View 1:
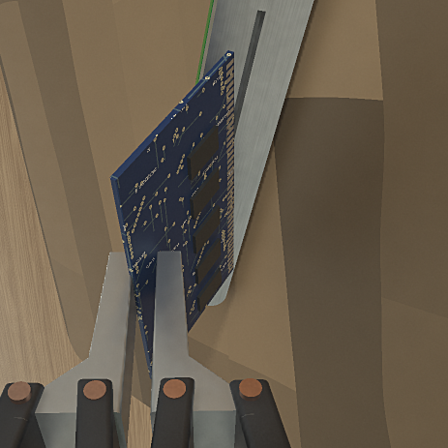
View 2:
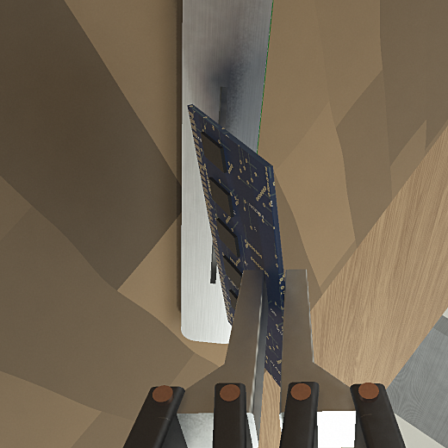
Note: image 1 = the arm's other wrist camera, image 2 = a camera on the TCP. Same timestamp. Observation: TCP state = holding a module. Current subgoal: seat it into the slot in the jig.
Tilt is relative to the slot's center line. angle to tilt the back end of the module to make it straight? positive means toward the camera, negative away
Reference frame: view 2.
-16°
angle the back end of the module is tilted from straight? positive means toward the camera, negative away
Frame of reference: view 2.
+16°
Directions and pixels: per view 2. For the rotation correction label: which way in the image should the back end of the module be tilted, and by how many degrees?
Left, 28°
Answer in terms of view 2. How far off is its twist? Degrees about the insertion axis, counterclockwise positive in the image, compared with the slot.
+10
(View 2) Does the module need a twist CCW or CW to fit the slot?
It needs a 10° twist CW.
